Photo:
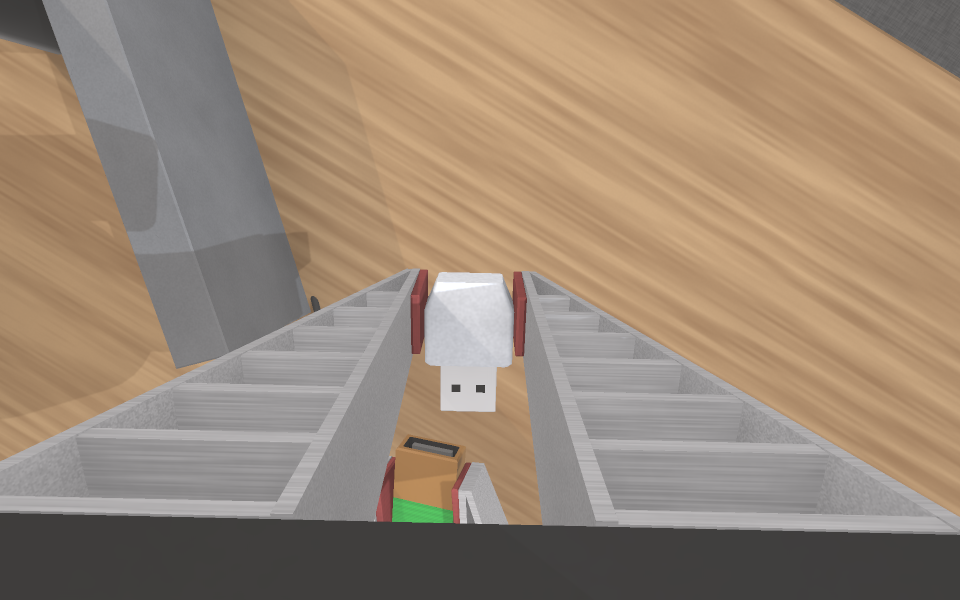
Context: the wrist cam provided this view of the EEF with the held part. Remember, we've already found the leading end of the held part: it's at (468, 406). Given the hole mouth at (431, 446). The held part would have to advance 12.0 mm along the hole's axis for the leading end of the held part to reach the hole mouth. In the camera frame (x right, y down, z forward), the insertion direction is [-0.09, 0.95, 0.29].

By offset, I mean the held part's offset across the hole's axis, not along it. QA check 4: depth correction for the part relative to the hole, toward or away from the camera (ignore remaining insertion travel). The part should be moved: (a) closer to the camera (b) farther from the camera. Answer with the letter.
b
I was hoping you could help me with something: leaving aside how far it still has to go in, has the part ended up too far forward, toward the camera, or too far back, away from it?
forward
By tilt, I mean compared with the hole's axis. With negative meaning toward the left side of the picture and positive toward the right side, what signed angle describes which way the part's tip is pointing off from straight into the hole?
+3.8°
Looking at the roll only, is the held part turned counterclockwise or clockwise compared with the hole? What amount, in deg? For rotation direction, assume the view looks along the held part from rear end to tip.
Counterclockwise, 13.6°
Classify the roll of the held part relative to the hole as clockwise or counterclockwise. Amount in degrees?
Counterclockwise, 13.6°
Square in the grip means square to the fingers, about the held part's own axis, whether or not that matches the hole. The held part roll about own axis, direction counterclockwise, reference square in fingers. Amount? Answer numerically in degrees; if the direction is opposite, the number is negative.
0.0
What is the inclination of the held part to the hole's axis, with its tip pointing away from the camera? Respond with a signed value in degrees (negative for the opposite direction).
2.3
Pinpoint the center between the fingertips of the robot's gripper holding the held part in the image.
(470, 296)
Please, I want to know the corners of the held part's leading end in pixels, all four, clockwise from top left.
(441, 401), (495, 402), (495, 412), (440, 411)
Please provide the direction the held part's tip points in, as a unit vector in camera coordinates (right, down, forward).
[-0.02, 0.94, 0.33]
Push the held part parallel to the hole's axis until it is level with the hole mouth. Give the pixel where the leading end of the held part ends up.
(463, 454)
